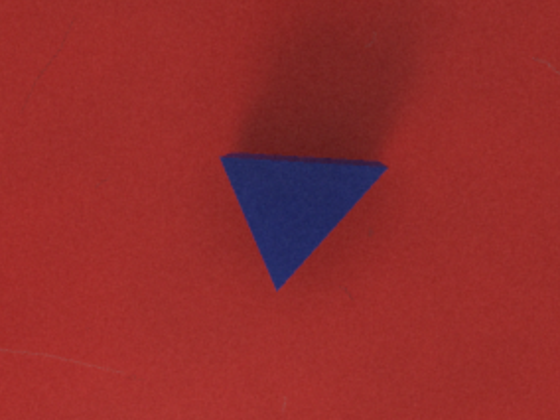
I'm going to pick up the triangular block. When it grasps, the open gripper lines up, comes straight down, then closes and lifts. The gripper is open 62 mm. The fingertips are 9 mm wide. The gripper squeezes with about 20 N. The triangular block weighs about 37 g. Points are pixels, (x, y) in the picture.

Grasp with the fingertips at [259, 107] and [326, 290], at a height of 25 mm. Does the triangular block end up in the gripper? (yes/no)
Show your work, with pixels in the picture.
Way in: clear.
The fingers overlap it by 16 mm from their tips.
Width at the pads: 32 mm
Once gripped, the pads press on it about 25° from head-on.
Weight: about 37 g
Center of mass: [296, 200], 1 mm horizontally from the middle of where it's gripped
The pads can hold that.
Answer: yes
